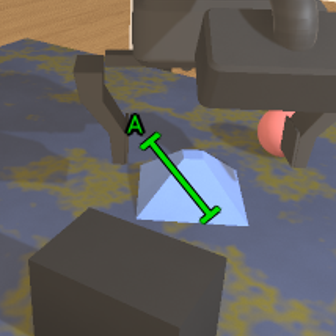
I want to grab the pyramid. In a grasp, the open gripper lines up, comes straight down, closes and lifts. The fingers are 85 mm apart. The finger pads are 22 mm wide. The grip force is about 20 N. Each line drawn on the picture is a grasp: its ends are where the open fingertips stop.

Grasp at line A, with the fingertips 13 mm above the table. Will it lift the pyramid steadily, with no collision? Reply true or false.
false
